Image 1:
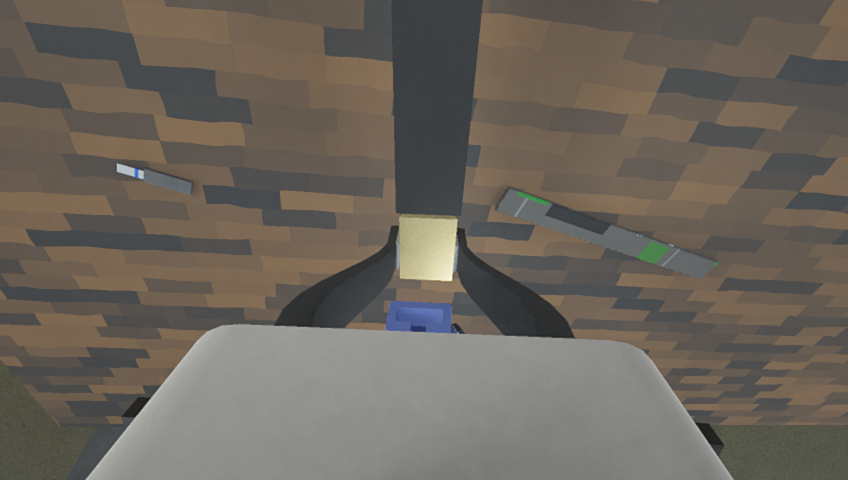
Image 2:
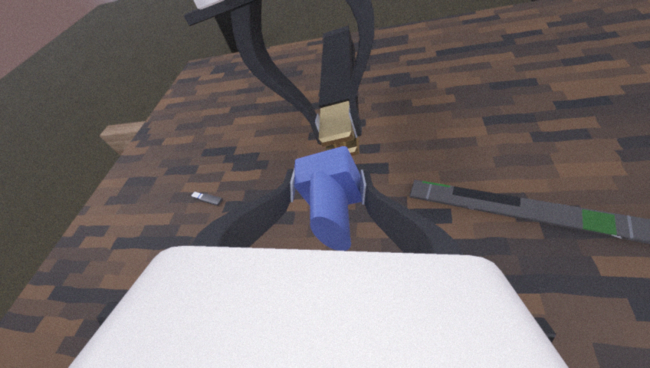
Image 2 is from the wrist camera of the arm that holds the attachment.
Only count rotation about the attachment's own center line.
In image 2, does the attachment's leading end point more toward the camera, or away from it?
away

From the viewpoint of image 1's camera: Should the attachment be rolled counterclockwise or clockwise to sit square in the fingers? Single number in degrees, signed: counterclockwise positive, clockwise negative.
21.5

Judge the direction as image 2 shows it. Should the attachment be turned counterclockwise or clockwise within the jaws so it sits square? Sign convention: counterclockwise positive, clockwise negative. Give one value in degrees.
-21.5

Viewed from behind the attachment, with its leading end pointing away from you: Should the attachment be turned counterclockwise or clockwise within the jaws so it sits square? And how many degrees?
clockwise, 21.5°
